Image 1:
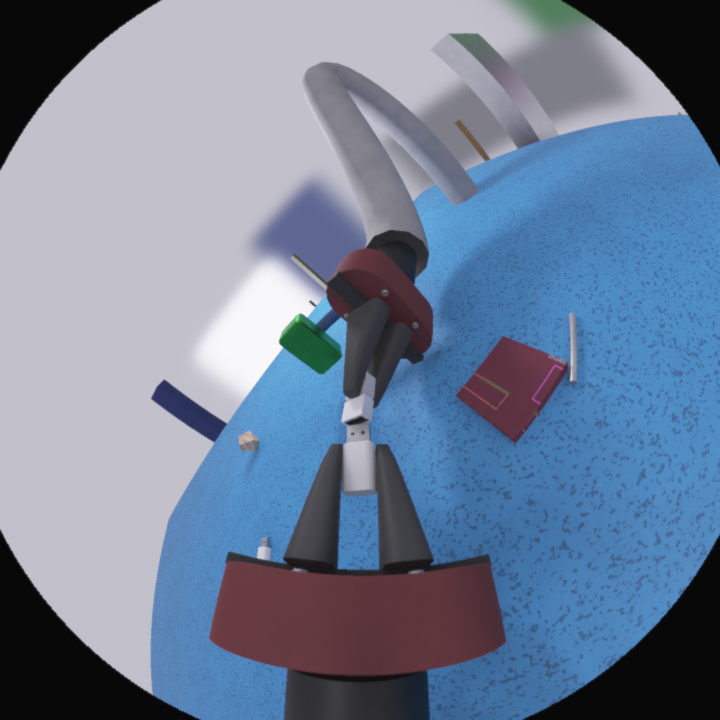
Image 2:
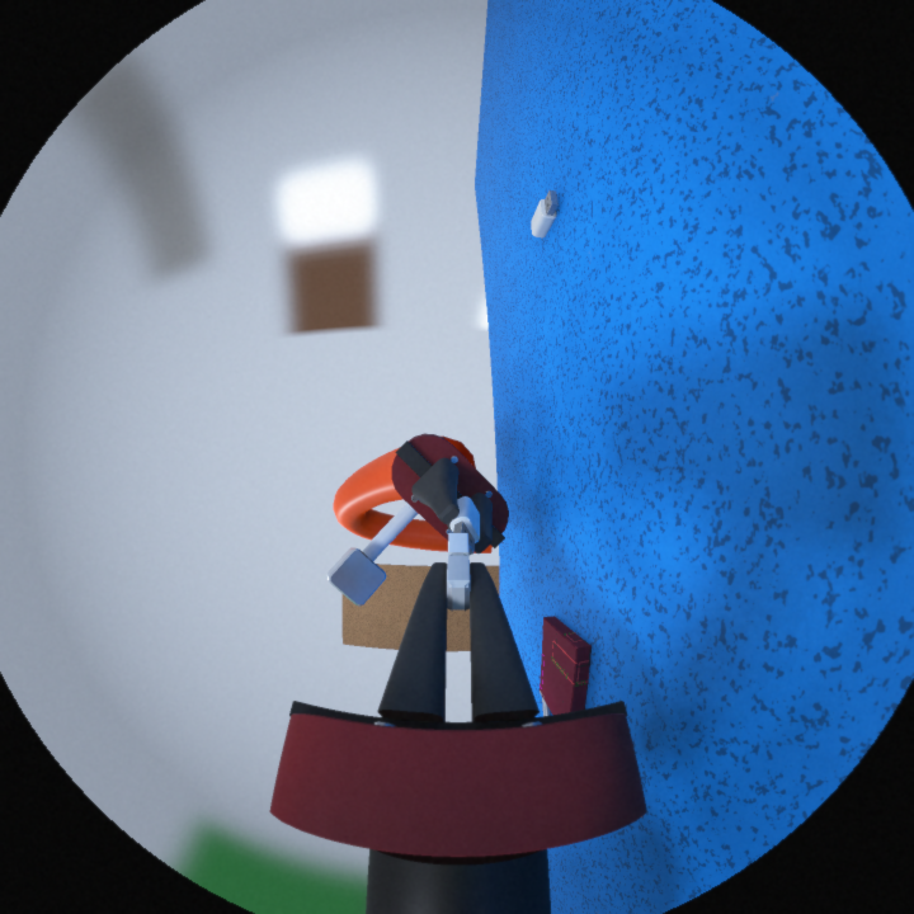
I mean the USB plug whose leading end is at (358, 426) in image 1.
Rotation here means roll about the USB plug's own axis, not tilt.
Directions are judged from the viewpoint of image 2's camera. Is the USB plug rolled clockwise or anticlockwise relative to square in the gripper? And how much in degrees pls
clockwise, 14°
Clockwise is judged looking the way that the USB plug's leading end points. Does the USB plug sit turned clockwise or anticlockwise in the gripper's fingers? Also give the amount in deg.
anticlockwise, 14°
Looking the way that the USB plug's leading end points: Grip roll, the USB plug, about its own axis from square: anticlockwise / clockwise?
anticlockwise
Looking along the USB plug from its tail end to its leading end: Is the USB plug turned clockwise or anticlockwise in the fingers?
anticlockwise
